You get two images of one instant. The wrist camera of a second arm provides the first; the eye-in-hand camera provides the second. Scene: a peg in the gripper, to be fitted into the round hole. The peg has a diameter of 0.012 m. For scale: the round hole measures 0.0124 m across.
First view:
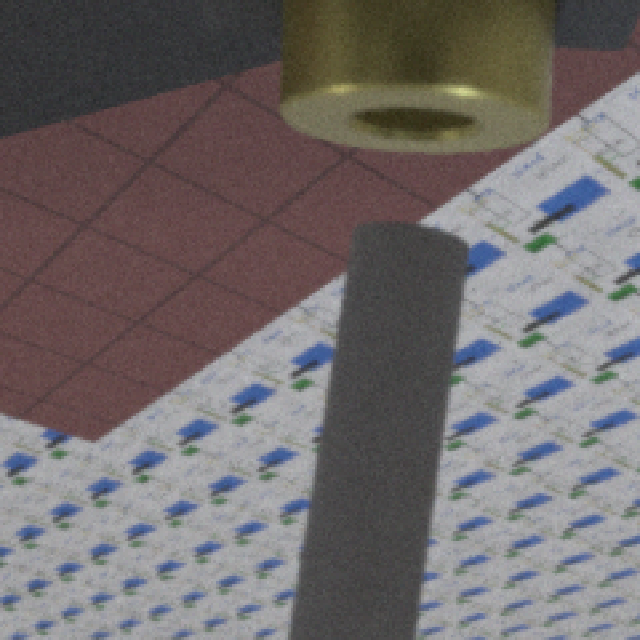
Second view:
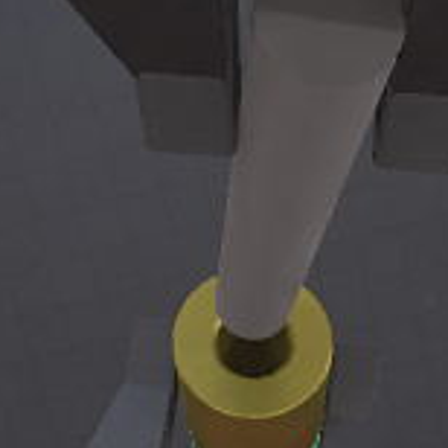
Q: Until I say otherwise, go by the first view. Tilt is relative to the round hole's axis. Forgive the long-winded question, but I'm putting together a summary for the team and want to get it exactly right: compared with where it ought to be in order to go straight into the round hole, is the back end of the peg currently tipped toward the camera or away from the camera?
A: Toward
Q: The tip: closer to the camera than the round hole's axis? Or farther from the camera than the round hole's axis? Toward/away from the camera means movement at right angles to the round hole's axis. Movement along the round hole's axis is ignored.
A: farther
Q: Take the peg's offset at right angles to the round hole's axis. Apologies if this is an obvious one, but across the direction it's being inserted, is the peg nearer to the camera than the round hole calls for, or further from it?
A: further
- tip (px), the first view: (411, 241)
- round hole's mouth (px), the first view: (414, 125)
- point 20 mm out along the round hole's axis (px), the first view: (406, 326)
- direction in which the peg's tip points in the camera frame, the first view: [0.14, -0.98, 0.16]
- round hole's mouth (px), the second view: (253, 341)
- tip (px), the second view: (253, 301)
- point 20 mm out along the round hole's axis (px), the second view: (251, 287)
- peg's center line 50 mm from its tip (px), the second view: (283, 188)
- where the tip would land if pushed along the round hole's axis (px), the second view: (254, 330)
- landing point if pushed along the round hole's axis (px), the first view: (415, 129)
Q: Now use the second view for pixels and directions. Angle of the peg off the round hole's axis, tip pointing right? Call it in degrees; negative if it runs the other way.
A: -4
